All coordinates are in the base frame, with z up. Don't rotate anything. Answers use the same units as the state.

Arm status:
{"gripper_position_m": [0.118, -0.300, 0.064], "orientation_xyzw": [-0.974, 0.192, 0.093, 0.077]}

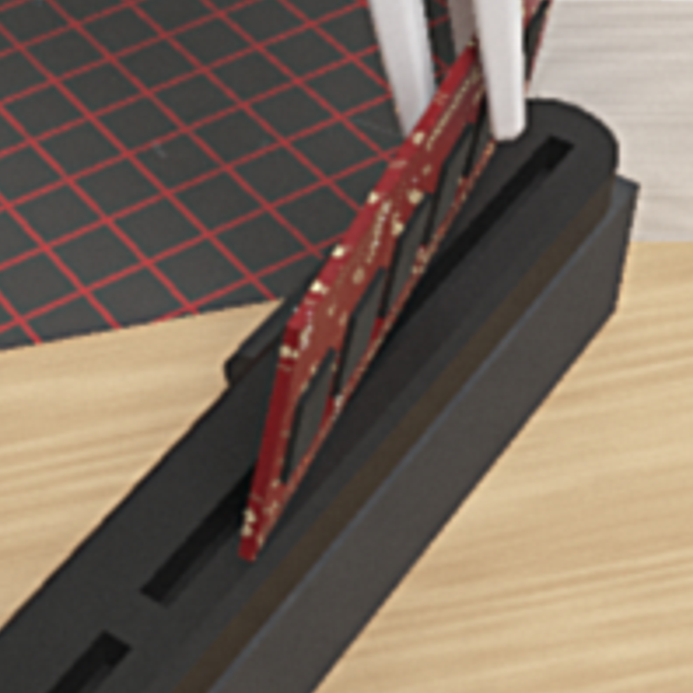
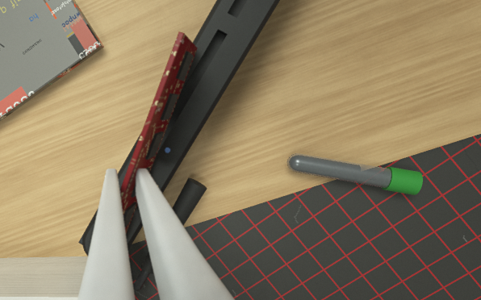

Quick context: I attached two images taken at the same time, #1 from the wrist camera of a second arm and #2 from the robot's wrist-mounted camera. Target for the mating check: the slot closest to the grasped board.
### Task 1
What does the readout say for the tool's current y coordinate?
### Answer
-0.300
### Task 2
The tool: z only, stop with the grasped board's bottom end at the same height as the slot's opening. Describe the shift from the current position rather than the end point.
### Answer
[0.000, 0.000, -0.001]
